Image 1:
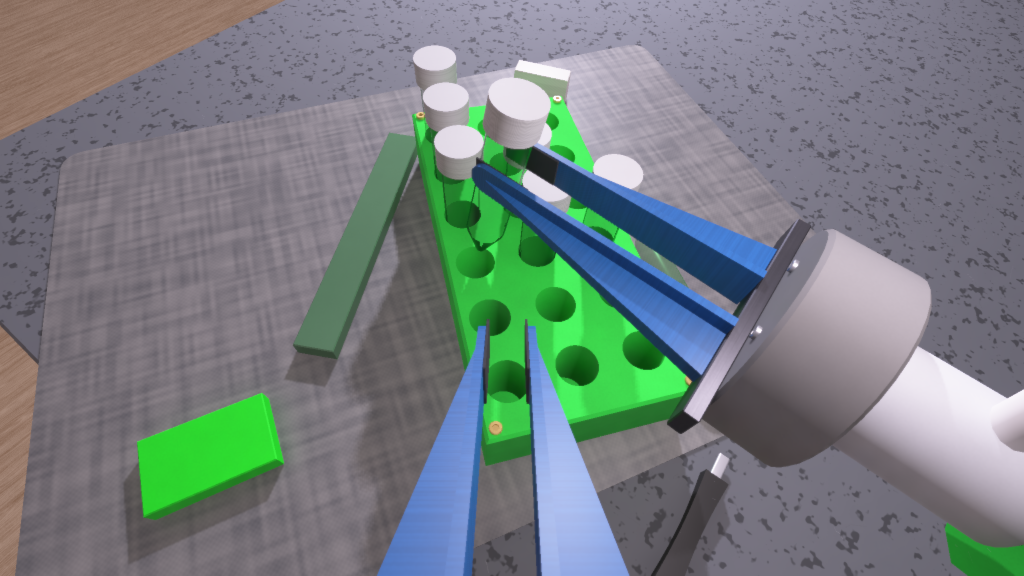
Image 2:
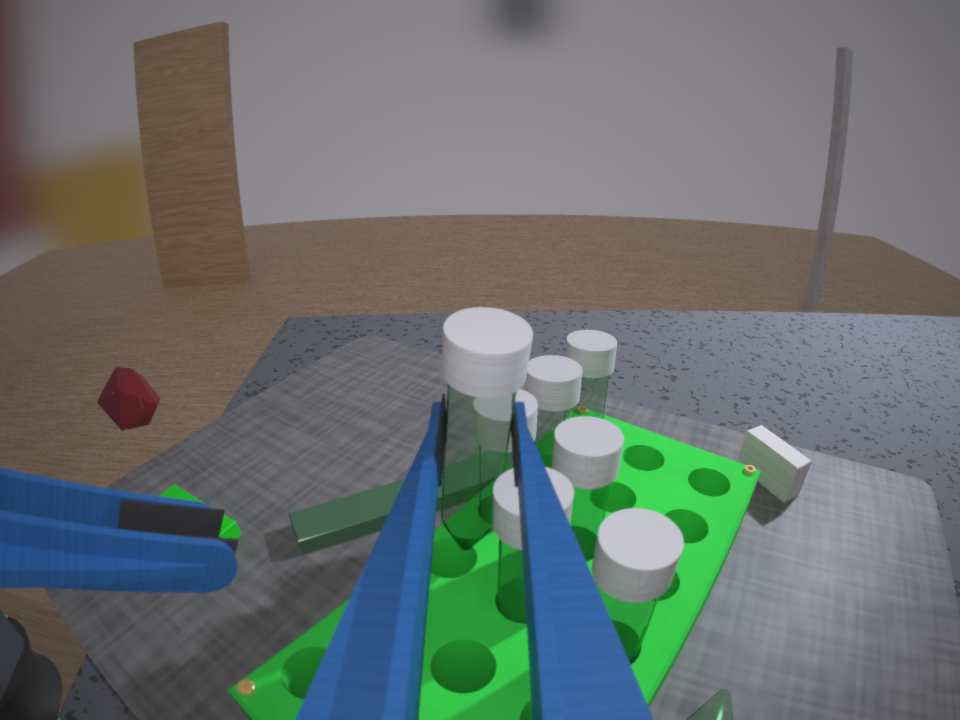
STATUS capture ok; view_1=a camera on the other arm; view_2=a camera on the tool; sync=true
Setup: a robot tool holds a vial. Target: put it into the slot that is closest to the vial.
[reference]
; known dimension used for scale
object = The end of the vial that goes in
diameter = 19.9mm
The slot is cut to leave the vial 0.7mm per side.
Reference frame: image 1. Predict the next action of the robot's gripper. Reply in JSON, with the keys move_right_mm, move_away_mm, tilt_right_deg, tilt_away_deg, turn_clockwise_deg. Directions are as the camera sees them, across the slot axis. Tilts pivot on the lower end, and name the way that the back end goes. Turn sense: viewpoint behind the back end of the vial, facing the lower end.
{"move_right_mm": -2.9, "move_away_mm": -5.8, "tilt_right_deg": -9, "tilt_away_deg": 1, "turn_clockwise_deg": 0}

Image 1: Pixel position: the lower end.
[480, 247]

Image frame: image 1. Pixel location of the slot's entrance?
[475, 262]

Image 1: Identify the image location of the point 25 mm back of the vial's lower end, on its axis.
[488, 218]

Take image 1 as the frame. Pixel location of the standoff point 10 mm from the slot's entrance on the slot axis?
[475, 251]

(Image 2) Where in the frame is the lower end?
[465, 545]

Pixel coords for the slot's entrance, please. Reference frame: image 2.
[449, 557]

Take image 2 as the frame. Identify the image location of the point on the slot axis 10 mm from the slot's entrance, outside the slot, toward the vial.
[448, 539]

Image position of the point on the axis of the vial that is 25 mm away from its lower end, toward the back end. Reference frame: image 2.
[470, 504]

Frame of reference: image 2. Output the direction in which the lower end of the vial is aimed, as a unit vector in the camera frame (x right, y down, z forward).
[-0.08, 0.82, 0.56]

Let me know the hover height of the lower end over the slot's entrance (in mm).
5

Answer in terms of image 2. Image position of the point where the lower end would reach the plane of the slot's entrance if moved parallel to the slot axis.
[466, 554]

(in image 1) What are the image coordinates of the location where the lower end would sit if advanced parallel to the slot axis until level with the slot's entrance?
[480, 253]
